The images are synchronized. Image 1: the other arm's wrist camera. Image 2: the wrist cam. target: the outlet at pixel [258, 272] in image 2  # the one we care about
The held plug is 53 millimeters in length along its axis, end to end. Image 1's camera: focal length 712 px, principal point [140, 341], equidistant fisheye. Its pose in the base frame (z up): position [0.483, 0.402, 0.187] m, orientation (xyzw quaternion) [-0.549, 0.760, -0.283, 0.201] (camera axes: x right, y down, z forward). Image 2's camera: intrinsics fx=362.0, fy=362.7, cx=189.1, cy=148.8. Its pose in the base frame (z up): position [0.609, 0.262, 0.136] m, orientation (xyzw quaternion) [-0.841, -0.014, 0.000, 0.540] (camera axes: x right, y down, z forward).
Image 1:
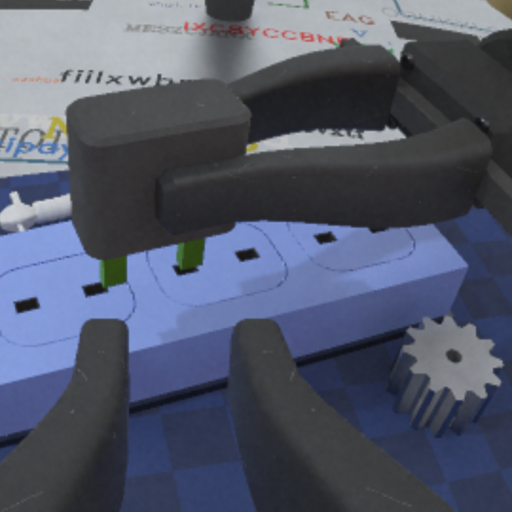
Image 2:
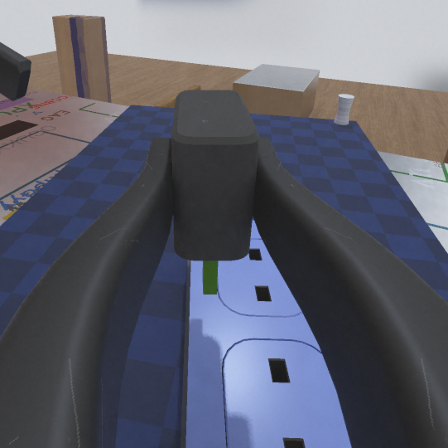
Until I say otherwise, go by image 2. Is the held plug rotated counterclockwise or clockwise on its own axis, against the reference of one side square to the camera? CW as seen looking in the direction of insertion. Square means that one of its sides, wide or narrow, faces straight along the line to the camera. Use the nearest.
counterclockwise

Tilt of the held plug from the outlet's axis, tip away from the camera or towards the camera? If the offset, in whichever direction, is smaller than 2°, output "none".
none

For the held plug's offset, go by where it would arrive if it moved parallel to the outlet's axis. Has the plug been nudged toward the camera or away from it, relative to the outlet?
Toward it

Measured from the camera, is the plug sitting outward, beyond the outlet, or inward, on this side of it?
Inward

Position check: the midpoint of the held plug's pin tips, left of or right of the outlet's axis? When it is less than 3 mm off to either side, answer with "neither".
left

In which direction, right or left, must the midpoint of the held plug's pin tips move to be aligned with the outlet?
right

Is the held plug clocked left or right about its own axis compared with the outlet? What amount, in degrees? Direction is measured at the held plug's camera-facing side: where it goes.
right, 1.3°

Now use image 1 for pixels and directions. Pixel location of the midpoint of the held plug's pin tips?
[151, 272]

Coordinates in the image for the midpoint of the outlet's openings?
[61, 296]

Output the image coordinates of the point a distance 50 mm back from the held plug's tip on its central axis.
[158, 115]

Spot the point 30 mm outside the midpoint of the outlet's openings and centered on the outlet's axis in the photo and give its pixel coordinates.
[53, 222]

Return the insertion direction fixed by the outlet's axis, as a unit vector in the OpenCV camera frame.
[-0.01, 0.65, 0.76]

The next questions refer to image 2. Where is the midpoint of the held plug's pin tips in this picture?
[207, 261]

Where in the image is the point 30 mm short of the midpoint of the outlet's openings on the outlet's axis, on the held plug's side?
[266, 211]

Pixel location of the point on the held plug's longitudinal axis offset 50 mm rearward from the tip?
[211, 118]

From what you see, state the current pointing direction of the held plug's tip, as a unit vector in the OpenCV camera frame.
[0.00, 0.91, 0.42]

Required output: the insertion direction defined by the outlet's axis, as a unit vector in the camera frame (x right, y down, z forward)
[-0.02, 0.91, 0.42]

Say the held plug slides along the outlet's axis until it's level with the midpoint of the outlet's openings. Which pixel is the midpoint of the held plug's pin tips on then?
[205, 314]

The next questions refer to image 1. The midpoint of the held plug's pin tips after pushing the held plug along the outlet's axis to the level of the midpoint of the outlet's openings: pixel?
[150, 331]

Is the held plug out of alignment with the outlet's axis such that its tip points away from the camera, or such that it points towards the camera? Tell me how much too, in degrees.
away, 0.7°

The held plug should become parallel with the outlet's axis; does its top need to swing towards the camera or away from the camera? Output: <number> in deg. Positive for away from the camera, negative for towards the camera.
0.7
